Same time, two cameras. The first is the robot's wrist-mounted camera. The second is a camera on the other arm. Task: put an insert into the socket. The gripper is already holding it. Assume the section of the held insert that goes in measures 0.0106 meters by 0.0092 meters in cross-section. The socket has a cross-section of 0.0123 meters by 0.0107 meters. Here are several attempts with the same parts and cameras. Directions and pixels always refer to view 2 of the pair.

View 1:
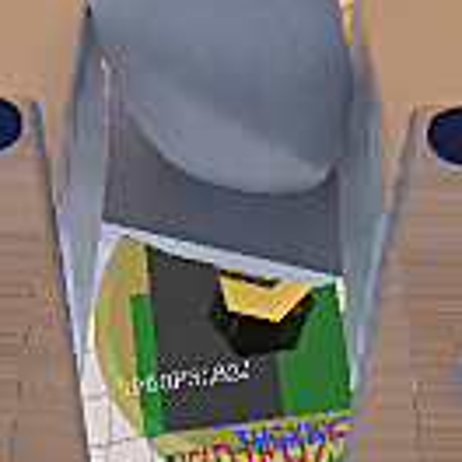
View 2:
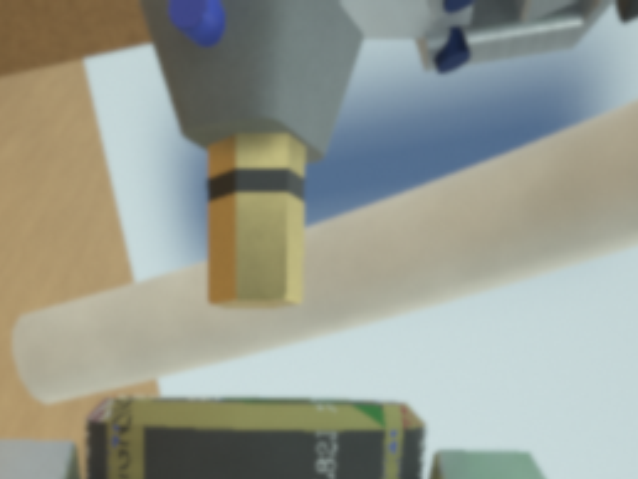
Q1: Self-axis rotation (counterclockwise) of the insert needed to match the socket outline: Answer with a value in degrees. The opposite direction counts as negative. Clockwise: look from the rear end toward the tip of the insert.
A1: 22
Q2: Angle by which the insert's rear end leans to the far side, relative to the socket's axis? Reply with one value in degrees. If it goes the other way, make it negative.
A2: 2

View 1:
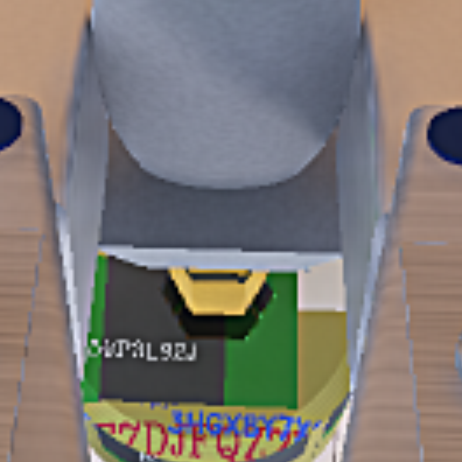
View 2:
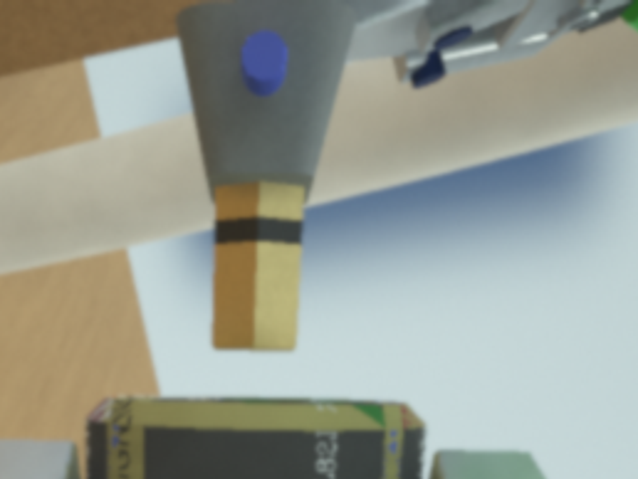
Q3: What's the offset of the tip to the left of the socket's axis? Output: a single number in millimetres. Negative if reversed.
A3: 0.0
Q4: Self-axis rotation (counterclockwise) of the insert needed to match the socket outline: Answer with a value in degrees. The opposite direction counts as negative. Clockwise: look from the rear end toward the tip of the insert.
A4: 0
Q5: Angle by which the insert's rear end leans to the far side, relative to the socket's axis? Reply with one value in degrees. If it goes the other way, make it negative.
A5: 0
